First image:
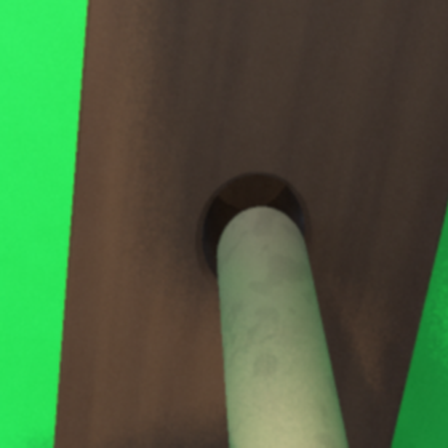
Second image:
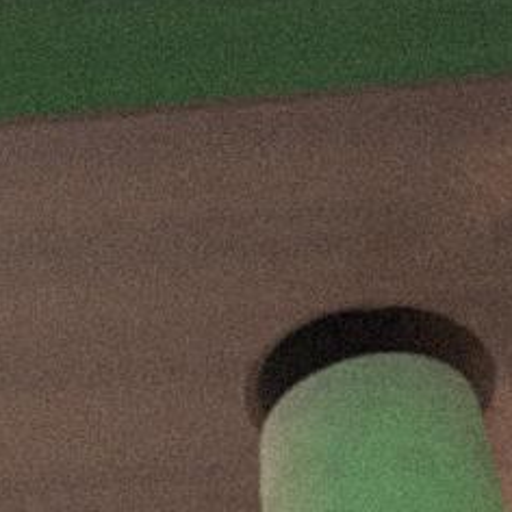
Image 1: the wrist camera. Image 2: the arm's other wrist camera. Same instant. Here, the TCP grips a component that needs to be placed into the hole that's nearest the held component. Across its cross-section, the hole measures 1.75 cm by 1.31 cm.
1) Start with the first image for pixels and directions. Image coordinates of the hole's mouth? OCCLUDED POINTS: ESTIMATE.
[253, 238]

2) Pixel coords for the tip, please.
[261, 256]

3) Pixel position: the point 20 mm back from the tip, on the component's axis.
[277, 369]

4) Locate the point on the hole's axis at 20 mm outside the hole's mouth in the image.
[256, 336]

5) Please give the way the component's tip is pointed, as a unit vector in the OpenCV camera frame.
[-0.05, -0.41, 0.91]

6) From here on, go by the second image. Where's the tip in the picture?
[368, 422]

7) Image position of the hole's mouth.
[377, 391]

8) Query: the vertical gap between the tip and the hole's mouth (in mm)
5.1

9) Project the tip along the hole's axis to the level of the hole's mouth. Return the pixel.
[365, 381]

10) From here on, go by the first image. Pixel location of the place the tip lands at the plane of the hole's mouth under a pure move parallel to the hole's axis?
[260, 234]

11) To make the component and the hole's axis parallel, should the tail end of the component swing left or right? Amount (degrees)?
3° left

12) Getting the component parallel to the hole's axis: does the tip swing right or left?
right

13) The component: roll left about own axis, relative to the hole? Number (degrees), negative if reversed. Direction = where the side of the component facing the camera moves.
12

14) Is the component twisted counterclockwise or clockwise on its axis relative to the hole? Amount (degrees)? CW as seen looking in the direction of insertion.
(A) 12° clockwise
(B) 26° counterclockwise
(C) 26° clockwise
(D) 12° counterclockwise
D

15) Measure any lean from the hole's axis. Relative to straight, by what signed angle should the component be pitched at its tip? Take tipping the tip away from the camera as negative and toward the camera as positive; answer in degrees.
-3°

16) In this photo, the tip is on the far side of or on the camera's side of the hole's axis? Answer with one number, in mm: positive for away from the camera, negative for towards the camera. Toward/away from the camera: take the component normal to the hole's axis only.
-0.6

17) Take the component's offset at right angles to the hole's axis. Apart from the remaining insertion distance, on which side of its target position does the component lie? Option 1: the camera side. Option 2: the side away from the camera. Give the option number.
1

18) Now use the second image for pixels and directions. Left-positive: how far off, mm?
0.8 mm

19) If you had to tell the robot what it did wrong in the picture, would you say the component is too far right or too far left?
I'd say it's too far left.

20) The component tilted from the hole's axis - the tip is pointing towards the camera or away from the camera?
away
